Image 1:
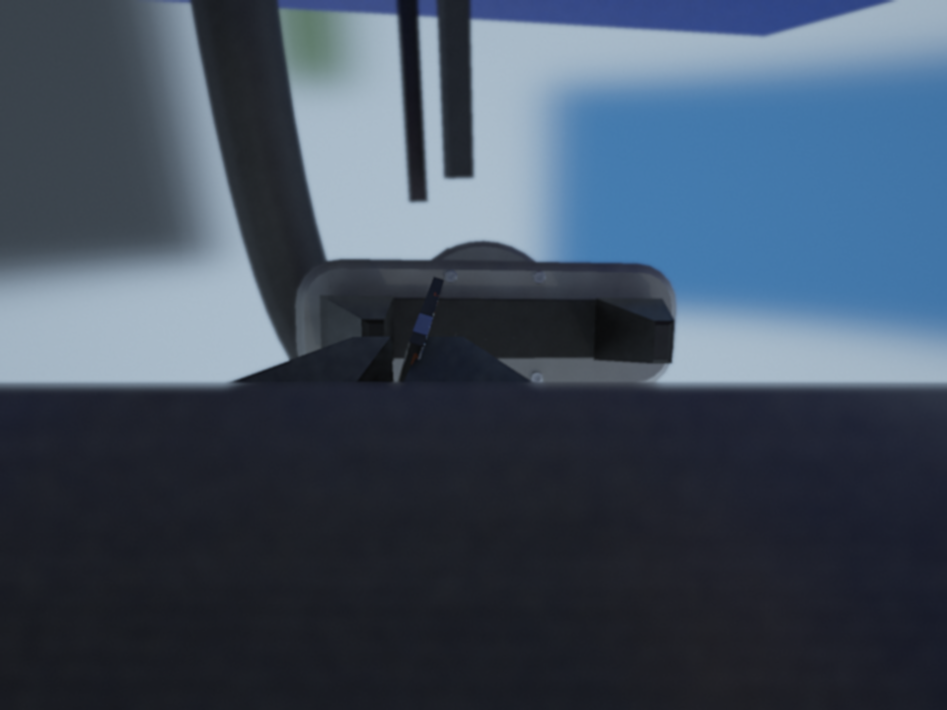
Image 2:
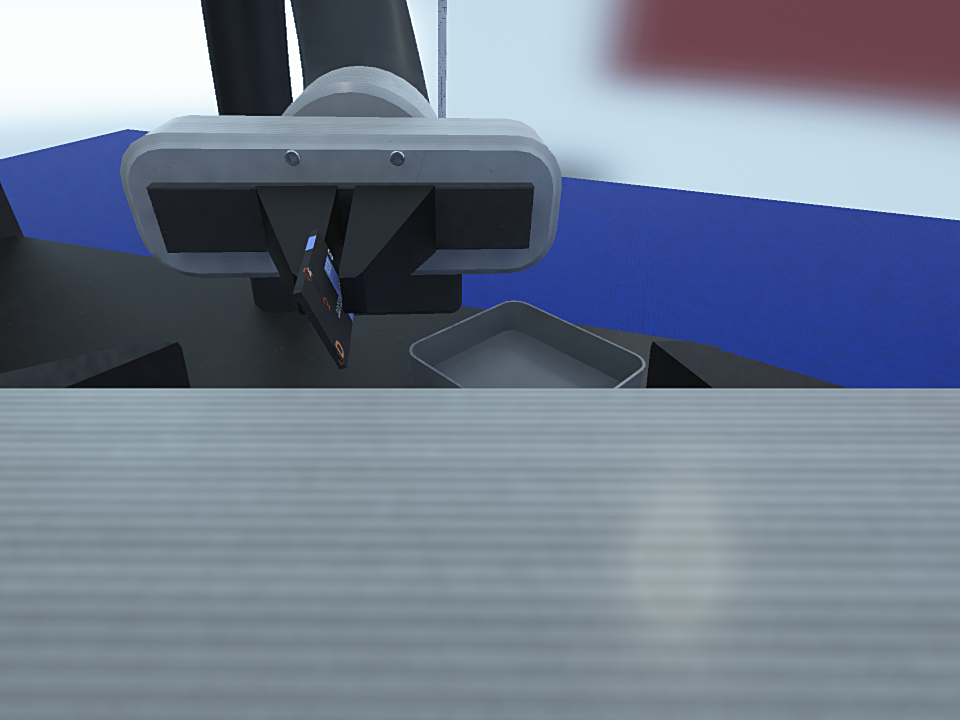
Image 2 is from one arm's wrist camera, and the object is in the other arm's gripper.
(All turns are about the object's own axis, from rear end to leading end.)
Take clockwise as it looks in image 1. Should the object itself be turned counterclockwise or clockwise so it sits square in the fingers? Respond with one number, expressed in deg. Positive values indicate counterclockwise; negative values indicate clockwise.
+18
